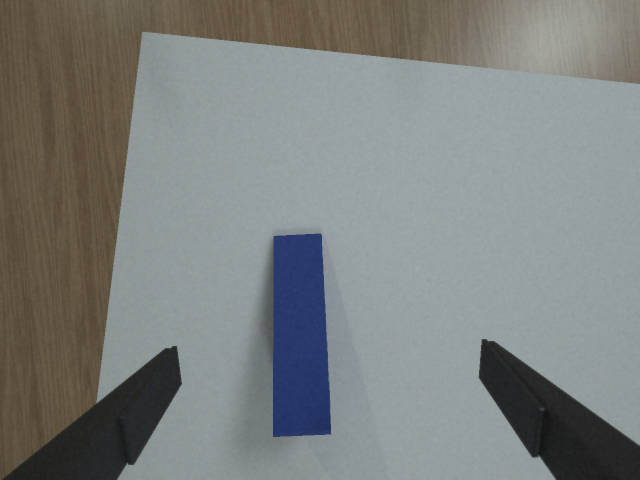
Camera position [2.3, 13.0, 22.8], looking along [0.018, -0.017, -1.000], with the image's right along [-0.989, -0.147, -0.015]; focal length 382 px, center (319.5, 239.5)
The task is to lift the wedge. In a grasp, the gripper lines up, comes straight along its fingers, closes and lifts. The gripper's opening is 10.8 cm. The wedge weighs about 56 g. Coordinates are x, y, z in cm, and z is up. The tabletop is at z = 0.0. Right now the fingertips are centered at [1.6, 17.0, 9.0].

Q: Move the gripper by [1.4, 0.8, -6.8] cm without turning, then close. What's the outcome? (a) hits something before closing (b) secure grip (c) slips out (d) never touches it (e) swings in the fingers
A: b

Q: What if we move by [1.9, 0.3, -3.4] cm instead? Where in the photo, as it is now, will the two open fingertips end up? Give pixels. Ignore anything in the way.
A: [167, 341] and [406, 335]

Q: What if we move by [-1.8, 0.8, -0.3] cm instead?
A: [228, 392] and [523, 386]
